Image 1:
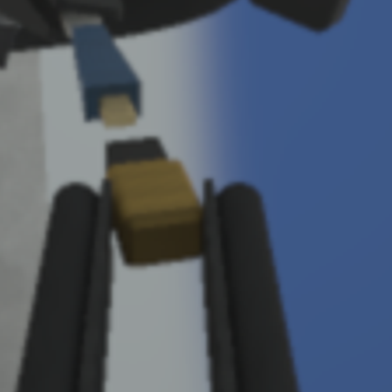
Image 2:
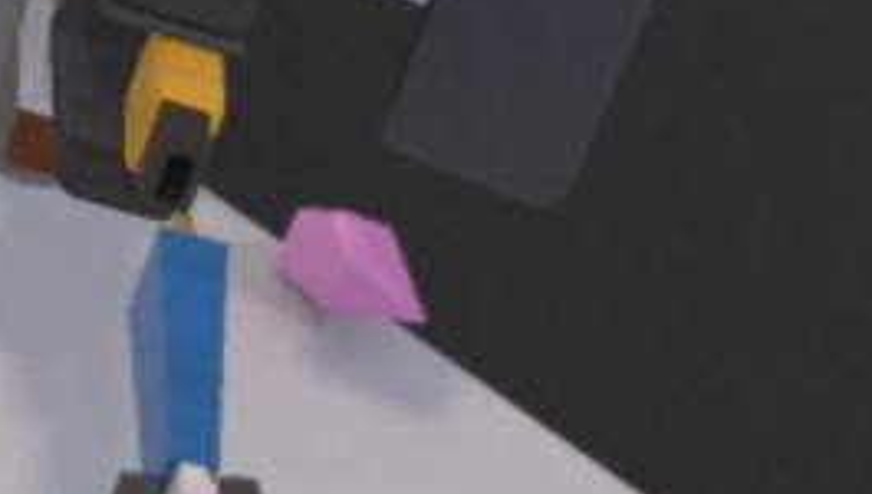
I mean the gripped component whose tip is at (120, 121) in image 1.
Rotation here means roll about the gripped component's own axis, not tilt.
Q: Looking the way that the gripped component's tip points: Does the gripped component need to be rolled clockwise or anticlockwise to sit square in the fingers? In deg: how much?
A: anticlockwise, 17 degrees
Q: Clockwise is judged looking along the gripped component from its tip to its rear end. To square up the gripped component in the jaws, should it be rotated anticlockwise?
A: no
